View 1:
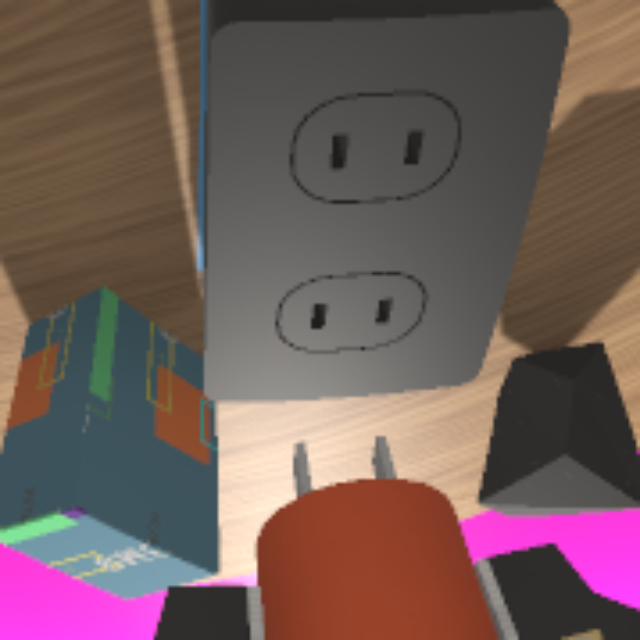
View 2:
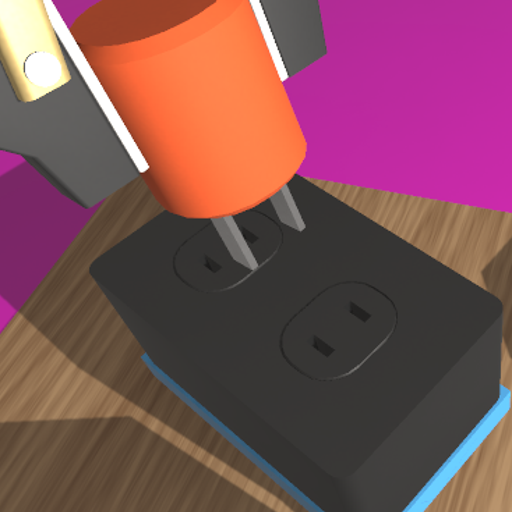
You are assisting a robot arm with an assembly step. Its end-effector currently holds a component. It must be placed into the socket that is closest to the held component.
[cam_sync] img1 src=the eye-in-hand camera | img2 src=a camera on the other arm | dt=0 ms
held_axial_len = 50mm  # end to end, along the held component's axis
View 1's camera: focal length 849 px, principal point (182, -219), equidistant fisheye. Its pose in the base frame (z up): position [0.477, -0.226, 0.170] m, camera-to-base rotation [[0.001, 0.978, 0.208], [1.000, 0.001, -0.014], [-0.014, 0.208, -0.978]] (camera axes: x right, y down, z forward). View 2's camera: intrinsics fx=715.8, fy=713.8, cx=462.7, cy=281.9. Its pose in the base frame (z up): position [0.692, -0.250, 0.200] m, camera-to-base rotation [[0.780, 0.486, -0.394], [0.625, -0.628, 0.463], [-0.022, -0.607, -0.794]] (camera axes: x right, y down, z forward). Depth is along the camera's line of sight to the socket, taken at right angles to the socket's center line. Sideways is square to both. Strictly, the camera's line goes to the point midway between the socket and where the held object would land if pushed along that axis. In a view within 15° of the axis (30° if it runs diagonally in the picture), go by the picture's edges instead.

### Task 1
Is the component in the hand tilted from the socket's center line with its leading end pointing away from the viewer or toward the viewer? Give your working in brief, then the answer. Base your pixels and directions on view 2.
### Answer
If it were straight, the component would be seen about 43° from end-on
It's seen about 53° from end-on
Its tail end leans 53 - 43 = 10° away from the viewer, so its leading end points toward the viewer
Final answer: Toward

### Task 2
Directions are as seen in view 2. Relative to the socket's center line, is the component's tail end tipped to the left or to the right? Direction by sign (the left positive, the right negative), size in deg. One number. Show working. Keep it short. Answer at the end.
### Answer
Leading end at (270, 244)
50 mm back along its center line: (150, 7)
If it were straight, that would be at (190, 23)
The difference has a component of 35.9 px to the left
At about 6.95 px/mm, that's 35.9 / 6.95 = 5.2 mm
Its tail end leans asin(5.2 / 50) = 6° that way, so its leading end points to the right
Final answer: 6

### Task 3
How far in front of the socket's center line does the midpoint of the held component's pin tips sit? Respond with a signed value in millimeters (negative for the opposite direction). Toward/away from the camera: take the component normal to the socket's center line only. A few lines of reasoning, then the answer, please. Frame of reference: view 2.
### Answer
View 2: leading end at (270, 244), socket at (339, 328)
View 1: leading end at (338, 451), socket at (351, 314)
Let g be the gap along the axis, d the offset away from view 2's camera, and s the offset to the right in view 2
s ≈ -8.4 mm
In view 2 it looks 20.1 mm out along the axis: 0.58 g + 0.81 d + 0.03 s = 20.1
In view 1 it looks 22.9 mm out along the axis: 0.76 g - 0.48 d + 0.45 s = 22.9
Solving: g = 35.1 mm, d = 0.0 mm
Final answer: 0.0
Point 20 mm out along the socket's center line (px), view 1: (367, 392)
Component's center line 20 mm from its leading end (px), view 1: (356, 540)
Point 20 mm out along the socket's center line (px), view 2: (324, 278)
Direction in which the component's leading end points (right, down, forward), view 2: [0.18, 0.69, 0.70]
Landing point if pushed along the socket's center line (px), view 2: (305, 339)
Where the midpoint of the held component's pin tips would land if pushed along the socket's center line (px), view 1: (315, 302)
